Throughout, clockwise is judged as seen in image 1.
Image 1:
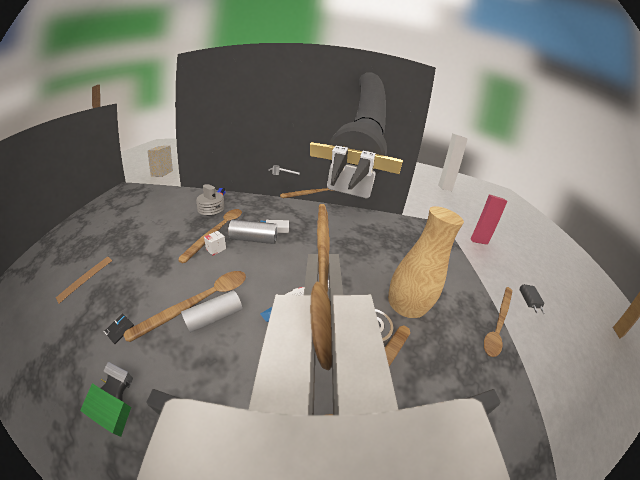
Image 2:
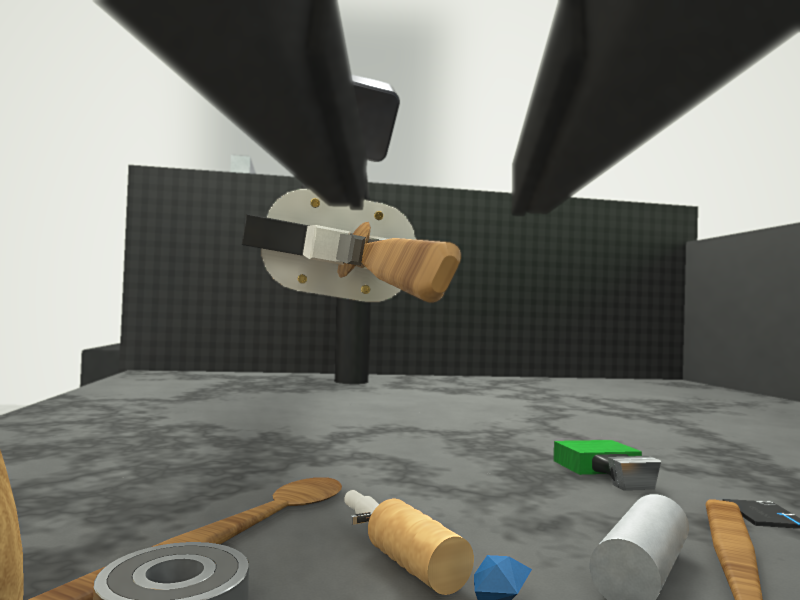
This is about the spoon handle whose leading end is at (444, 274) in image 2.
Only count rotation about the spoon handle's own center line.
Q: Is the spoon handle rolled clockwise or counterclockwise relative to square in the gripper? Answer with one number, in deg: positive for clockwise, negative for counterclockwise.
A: -16

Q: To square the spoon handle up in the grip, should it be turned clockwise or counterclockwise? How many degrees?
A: Clockwise, 16°
